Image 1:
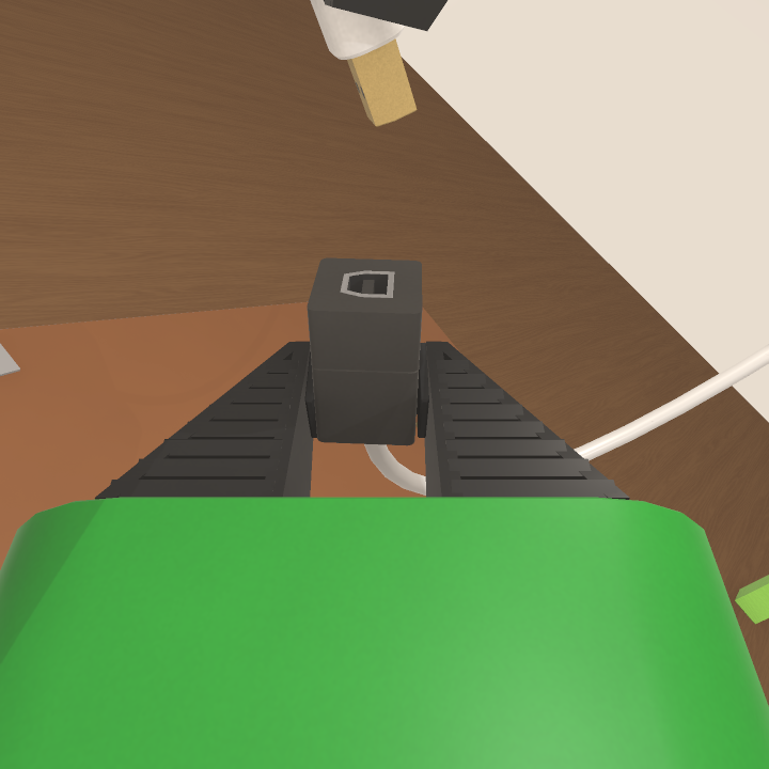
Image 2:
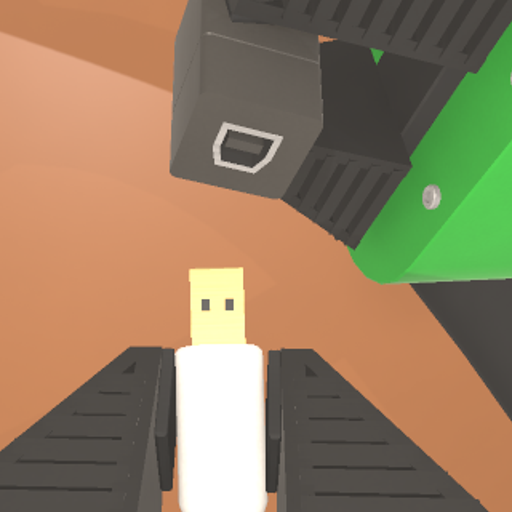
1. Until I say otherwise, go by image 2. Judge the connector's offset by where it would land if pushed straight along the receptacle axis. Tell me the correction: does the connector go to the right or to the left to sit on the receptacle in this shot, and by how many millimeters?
To the right, 4.5 millimeters

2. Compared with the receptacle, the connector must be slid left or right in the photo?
Right

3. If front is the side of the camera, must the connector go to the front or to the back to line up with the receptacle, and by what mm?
To the back, 5.5 mm.

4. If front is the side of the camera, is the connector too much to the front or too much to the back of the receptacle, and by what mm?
Too much to the front, 5.5 mm.

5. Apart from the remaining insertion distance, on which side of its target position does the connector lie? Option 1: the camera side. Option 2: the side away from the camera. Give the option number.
1

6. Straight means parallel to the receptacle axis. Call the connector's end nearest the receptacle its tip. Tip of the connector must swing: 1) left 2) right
2

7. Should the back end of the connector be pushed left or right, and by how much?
Left, 2.0°

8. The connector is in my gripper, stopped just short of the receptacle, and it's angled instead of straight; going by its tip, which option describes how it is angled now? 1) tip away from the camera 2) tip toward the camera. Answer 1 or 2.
2

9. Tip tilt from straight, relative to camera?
21.3° toward the camera.

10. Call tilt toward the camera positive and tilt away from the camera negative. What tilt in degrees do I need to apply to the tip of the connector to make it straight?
-21.3°
